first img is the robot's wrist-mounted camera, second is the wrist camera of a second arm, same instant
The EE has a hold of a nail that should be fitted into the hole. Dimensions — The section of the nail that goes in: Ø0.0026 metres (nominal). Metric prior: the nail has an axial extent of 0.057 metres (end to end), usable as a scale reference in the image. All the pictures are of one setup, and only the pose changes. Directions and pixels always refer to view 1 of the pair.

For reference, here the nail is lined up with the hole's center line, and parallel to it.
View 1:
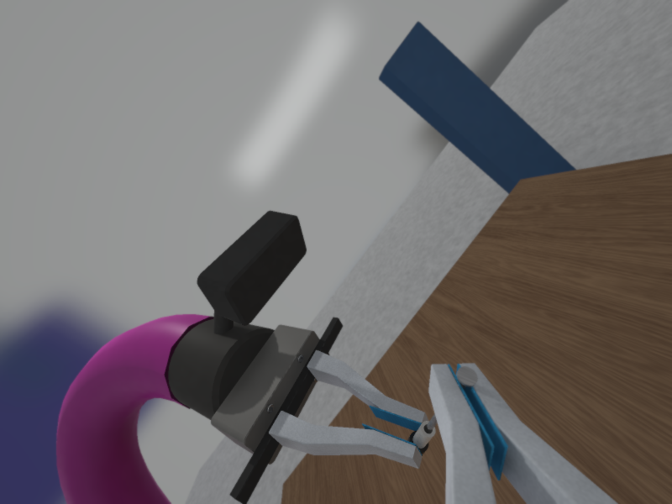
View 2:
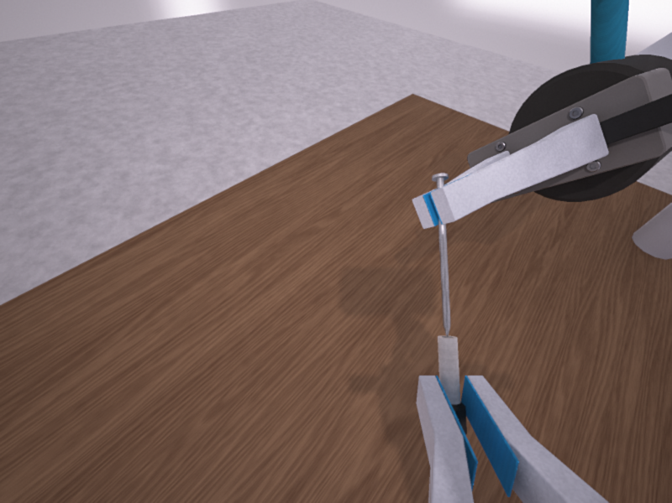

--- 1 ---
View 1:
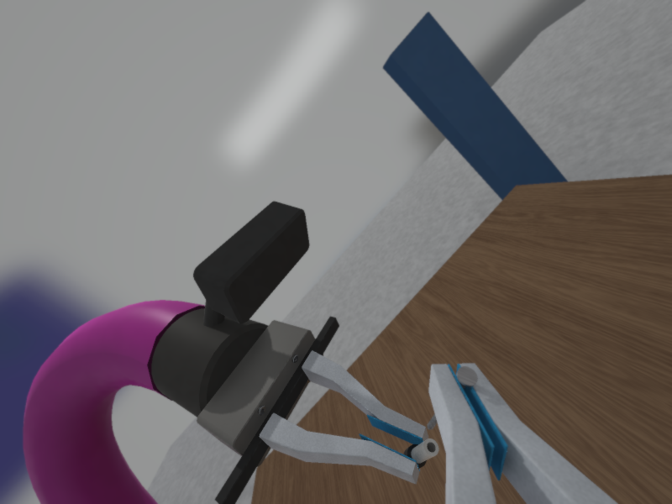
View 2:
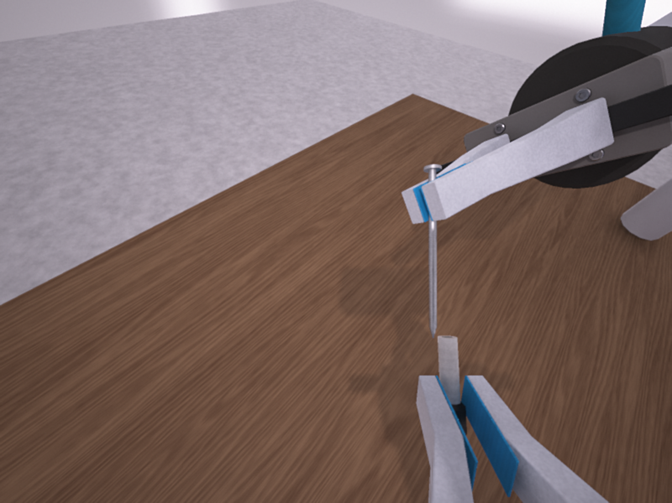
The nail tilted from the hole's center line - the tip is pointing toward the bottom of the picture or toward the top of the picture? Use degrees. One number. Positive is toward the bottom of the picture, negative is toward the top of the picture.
+2
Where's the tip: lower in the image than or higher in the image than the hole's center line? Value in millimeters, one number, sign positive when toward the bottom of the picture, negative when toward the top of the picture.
-7
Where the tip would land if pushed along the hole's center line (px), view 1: (428, 429)
